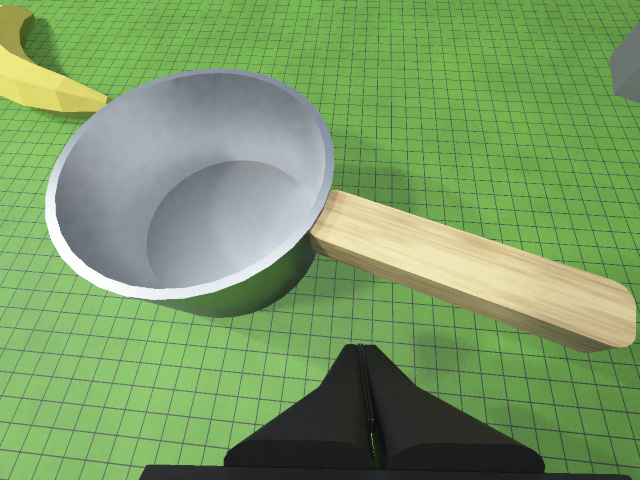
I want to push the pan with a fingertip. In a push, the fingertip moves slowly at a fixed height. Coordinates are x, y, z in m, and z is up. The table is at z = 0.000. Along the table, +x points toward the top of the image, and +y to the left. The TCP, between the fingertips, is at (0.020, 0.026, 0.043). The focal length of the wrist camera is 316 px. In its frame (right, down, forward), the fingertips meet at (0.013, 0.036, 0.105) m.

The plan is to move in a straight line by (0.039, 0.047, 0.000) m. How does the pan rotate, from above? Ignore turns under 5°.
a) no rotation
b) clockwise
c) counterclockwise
b

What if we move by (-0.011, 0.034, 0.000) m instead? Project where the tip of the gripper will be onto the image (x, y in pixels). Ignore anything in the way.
(255, 386)

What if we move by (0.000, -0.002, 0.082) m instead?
(446, 243)
